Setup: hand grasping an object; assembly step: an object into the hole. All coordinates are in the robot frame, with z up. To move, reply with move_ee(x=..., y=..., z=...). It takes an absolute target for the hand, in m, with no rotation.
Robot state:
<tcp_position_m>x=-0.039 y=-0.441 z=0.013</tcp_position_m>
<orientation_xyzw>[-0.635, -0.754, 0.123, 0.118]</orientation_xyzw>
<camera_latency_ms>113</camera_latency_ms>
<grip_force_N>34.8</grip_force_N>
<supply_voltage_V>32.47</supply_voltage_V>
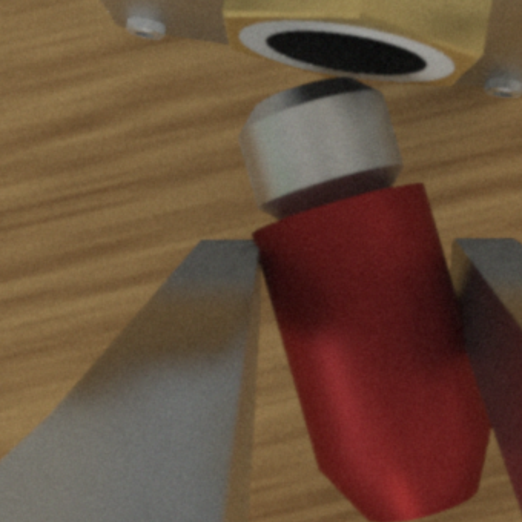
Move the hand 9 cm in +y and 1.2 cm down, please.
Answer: move_ee(x=-0.039, y=-0.351, z=0.001)
